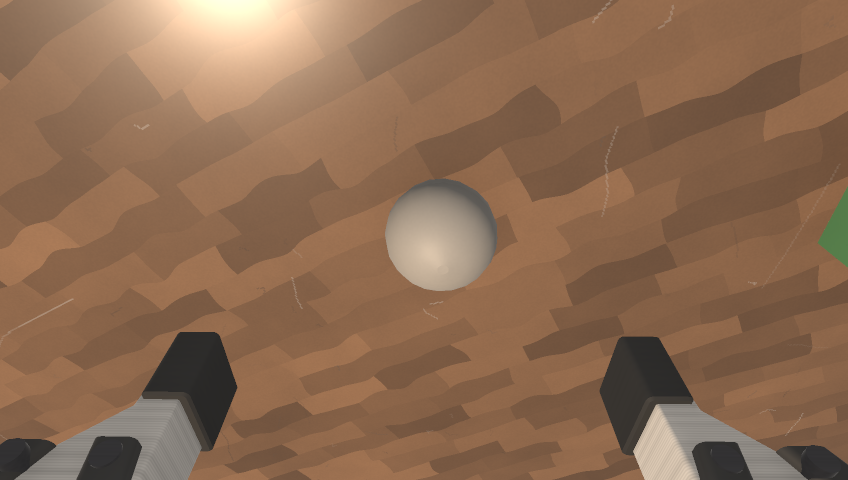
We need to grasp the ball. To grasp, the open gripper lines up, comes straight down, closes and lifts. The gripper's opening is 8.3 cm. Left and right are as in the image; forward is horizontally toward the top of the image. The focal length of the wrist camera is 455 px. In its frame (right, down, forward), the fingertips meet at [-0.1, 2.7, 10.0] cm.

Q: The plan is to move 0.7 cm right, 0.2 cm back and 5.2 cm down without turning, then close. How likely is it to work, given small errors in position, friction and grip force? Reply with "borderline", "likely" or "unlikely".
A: likely

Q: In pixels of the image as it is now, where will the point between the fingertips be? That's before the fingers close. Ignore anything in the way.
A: [442, 236]
